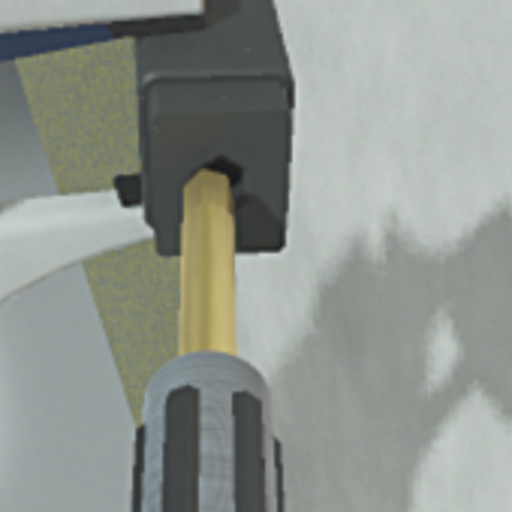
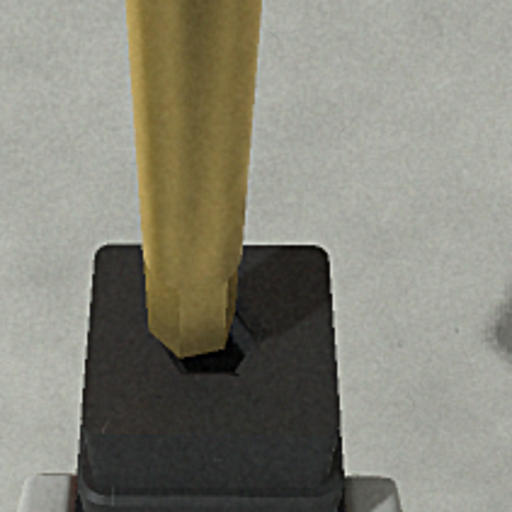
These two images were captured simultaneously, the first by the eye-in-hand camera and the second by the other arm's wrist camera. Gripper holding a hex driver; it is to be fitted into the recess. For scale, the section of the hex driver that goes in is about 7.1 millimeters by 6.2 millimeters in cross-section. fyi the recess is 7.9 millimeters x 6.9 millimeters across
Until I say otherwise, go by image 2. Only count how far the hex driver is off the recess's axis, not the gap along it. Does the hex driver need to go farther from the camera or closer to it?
Farther from the camera, by 2.1 mm.

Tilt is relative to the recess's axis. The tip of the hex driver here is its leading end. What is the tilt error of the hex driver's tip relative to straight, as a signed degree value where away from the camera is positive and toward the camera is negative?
+4°

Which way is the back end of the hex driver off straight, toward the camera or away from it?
Toward the camera, by 4°.

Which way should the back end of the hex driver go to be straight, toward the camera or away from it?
Away from the camera, by 4°.

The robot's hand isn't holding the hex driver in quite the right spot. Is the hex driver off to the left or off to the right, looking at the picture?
It's off to the left.

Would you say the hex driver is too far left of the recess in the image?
Yes

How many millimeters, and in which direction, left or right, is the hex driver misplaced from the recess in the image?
1.6 mm, left

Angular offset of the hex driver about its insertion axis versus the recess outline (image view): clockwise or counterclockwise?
counterclockwise
